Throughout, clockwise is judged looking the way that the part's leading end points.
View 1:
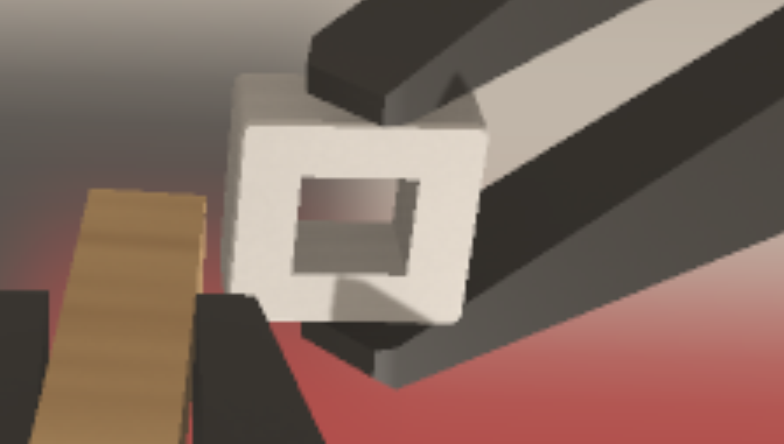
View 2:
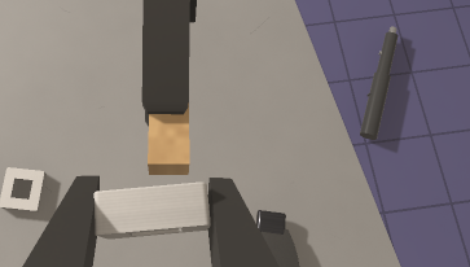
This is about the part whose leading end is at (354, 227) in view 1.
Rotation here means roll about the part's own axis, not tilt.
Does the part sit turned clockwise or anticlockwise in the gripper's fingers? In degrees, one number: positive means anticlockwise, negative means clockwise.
3.1

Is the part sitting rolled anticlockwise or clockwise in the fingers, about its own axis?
anticlockwise
